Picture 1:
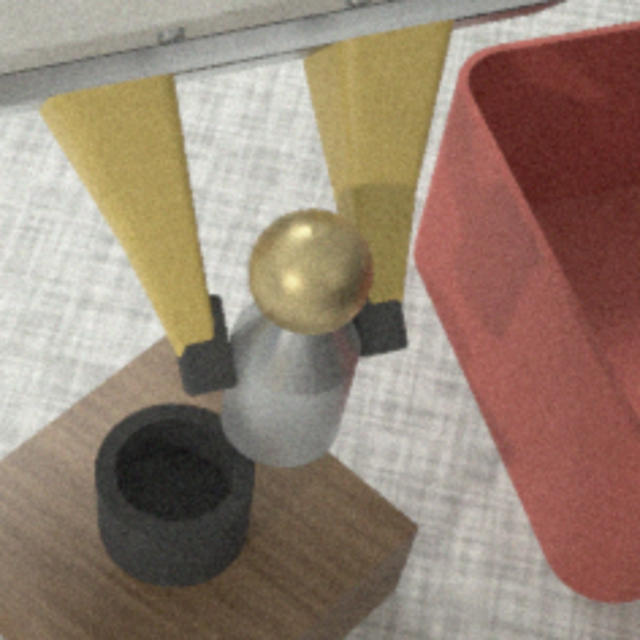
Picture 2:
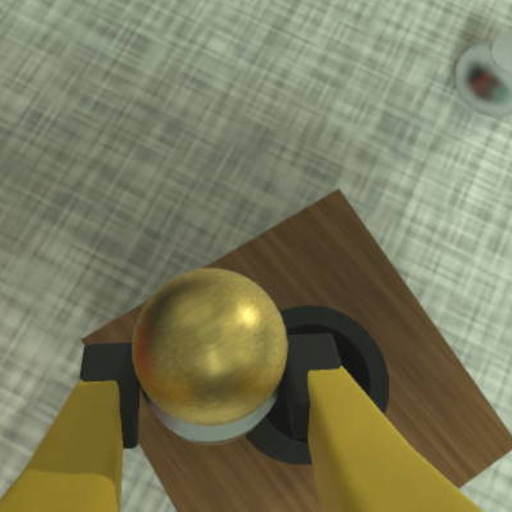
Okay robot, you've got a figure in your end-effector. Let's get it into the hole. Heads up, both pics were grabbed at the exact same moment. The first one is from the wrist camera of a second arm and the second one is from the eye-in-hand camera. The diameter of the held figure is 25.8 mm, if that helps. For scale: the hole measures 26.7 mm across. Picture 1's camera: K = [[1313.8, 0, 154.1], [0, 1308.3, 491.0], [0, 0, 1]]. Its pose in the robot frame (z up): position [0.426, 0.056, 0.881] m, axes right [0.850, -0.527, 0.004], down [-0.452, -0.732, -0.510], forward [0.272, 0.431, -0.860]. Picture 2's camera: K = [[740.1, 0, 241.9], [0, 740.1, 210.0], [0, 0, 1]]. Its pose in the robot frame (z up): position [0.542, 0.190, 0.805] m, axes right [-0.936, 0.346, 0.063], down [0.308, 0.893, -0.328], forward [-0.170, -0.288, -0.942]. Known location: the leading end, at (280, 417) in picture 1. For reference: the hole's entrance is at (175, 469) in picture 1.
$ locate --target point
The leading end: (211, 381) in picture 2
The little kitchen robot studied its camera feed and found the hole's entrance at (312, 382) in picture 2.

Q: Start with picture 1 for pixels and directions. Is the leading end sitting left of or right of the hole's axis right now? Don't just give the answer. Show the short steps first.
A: Leading end at (280, 417), hole at (175, 469)
Gap along the axis ≈ 11.6 mm
Pushed straight in, it lands at (275, 446)
Its miss has a component of 98.1 px right
Scale that way ≈ 4.53 px/mm
Offset = 98.1 / 4.53 = 21.7 mm
Answer: Right

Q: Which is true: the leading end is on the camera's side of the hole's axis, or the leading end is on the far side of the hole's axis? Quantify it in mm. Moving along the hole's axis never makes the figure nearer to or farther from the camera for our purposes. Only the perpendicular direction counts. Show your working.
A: Leading end at (280, 417), hole at (175, 469)
Gap along the axis ≈ 11.6 mm
Pushed straight in, it lands at (275, 446)
Its miss has a component of 31.5 px away from the camera
Scale that way ≈ 3.81 px/mm
Offset = 31.5 / 3.81 = 8.3 mm
Answer: Far side, 8.3 mm

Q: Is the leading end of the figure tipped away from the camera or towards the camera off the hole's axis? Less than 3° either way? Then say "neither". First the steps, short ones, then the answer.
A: If it were straight, the figure would be seen about 34° from end-on
It's seen about 35° from end-on
Its tail end leans 35 - 34 = 1° away from the camera, so its leading end points towards the camera
Answer: neither

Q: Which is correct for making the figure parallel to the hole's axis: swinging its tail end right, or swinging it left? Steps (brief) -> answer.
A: Leading end at (280, 417)
50 mm back along its center line: (311, 264)
If it were straight, that would be at (303, 265)
The difference has a component of 7.8 px right
At about 5.51 px/mm, that's 7.8 / 5.51 = 1.4 mm
Its tail end leans asin(1.4 / 50) = 2° that way, so its leading end points left
Answer: Left
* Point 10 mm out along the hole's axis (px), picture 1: (175, 444)
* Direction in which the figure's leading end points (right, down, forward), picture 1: [-0.03, 0.51, 0.86]
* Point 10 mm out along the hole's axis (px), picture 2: (319, 376)
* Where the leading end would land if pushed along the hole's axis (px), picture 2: (210, 387)

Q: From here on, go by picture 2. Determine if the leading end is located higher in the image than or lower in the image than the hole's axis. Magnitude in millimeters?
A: Lower, 1.3 mm

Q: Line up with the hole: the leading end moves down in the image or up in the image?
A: Up
